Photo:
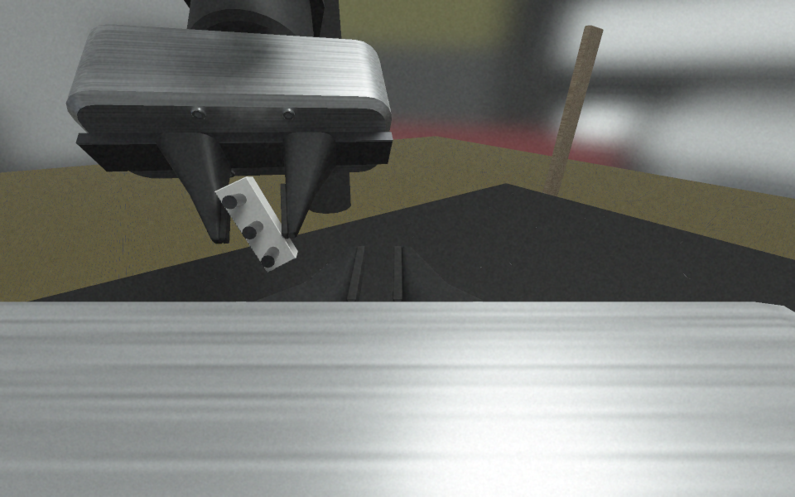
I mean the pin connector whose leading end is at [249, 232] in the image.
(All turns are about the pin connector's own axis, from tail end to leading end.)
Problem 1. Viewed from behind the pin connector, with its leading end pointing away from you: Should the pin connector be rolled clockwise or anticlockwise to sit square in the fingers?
anticlockwise
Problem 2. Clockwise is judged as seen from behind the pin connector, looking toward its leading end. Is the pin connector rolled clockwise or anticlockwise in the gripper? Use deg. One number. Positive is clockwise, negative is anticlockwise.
+23
